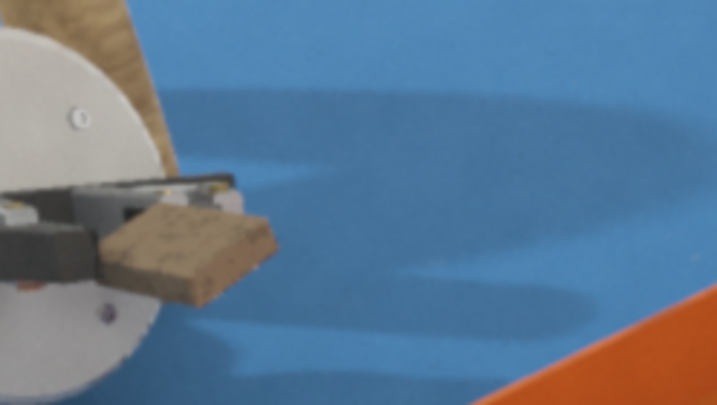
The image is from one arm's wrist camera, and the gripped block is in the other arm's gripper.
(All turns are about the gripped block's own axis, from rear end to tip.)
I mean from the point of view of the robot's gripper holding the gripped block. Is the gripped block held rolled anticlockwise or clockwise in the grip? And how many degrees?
clockwise, 23.7°
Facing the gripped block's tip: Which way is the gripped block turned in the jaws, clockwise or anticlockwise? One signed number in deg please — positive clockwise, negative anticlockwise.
-23.7
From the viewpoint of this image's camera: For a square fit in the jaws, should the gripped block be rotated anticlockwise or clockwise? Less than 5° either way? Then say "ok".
clockwise
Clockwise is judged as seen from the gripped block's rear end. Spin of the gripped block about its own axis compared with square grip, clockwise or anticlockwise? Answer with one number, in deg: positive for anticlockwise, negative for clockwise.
-23.7
